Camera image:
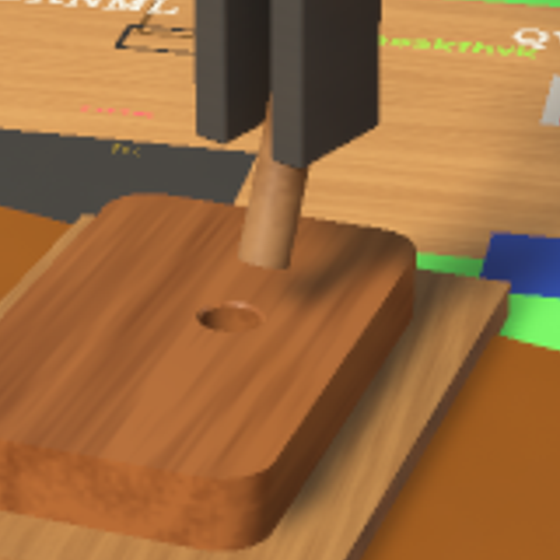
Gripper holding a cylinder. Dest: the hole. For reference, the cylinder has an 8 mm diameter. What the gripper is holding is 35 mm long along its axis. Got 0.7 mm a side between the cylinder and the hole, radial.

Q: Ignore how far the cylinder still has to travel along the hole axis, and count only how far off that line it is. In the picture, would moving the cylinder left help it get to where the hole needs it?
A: Yes
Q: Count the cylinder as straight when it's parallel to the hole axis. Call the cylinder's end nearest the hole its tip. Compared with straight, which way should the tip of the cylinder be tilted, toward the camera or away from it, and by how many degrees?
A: Away from the camera, 17°
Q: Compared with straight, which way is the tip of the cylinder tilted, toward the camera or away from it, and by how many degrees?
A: Toward the camera, 17°
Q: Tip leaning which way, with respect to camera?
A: Toward the camera.
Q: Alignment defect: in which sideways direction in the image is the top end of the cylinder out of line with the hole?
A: Right
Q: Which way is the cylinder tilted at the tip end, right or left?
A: Left
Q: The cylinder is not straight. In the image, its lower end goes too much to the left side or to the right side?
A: left
